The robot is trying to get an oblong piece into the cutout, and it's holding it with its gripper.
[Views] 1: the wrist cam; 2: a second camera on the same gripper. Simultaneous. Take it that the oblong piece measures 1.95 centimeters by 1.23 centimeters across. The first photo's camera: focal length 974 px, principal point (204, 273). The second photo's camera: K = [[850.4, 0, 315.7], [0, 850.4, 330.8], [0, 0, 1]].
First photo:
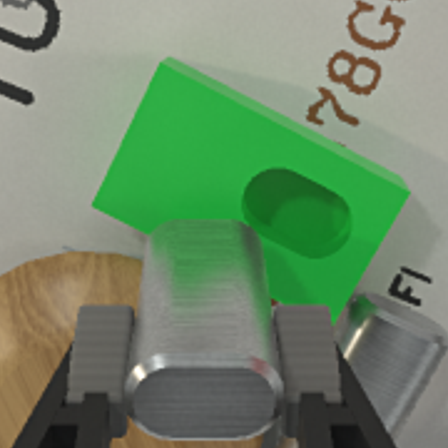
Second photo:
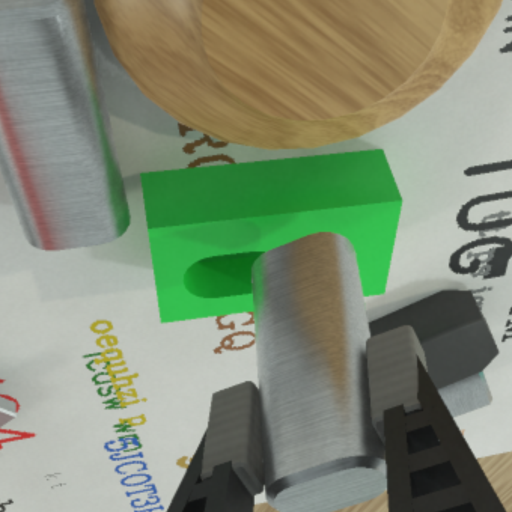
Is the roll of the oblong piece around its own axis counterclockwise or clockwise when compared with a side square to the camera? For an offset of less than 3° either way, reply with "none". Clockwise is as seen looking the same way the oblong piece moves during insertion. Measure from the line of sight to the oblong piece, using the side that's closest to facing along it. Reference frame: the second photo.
Counterclockwise
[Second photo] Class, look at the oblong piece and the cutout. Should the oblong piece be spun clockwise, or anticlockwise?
clockwise
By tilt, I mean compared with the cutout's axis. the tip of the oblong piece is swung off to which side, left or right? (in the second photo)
right
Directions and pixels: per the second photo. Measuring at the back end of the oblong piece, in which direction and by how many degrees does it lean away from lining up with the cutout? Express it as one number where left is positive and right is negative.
+6.2°
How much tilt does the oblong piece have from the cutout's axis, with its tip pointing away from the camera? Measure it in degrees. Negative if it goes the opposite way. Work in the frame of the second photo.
5.4
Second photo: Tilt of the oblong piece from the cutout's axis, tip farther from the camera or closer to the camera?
Farther
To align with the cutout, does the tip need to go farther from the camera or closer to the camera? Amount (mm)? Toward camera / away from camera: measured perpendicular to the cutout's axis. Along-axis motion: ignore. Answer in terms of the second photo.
9 mm farther
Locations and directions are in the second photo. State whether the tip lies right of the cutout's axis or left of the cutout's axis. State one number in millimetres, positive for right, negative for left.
13
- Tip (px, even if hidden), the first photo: (204, 250)
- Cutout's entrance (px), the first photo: (296, 213)
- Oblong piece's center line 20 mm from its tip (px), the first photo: (204, 302)
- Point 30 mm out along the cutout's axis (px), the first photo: (300, 261)
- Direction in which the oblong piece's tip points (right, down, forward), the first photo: [0.00, -0.40, 0.92]
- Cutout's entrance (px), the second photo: (233, 275)
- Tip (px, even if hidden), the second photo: (302, 259)
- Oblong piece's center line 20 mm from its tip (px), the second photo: (312, 343)
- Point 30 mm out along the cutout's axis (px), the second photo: (260, 404)
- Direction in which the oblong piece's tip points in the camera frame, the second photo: [-0.09, -0.75, 0.65]
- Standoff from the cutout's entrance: 8 mm
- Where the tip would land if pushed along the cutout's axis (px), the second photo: (294, 228)
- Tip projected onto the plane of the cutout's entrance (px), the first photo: (207, 239)
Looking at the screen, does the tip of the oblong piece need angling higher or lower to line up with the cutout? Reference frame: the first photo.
Lower
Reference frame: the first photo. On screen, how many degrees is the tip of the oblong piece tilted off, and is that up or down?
7.0°, up
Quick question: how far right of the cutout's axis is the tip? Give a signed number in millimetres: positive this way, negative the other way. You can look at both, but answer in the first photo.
-15
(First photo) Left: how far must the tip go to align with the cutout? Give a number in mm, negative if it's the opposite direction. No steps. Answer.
-15
